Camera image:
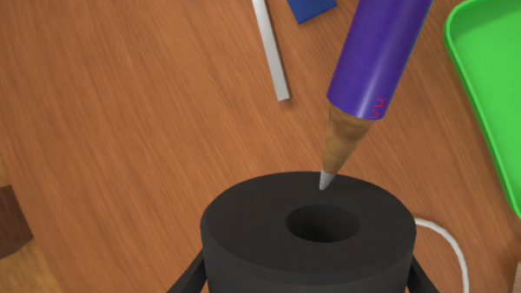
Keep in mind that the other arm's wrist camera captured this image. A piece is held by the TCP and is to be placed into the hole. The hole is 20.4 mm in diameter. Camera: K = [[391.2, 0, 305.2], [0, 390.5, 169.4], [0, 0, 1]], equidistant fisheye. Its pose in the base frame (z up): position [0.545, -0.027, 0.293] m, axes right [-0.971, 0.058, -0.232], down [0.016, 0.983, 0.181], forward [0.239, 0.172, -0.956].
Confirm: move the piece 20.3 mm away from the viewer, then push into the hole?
Not yet. That move goes the wrong way. Swing the piece's back end 15.8° to the left and 11.5° away from the viewer, pivoting on its leading end. Move the piece 20.3 mm toward the viewer. Then slide it straight in.

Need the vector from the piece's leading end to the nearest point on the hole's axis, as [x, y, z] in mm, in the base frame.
[-3.8, 4.4, 19.5]

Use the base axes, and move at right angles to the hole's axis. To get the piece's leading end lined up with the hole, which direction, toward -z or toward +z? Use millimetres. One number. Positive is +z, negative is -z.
19.5

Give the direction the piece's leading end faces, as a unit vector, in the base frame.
[0.42, 0.85, -0.32]

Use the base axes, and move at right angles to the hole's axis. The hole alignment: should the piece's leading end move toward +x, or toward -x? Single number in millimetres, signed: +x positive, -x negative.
-3.8

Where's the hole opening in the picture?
(322, 222)

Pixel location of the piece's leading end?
(322, 188)

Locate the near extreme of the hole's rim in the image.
(321, 242)

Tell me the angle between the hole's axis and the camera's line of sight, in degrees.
59.8°

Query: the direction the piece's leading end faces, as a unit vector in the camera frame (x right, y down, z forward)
[-0.28, 0.78, 0.55]

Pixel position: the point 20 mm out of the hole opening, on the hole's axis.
(325, 152)

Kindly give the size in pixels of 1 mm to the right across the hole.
3.7

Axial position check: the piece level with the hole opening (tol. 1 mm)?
yes

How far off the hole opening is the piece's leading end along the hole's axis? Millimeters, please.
0.4 mm

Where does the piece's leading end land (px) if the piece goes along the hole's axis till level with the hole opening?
(321, 189)
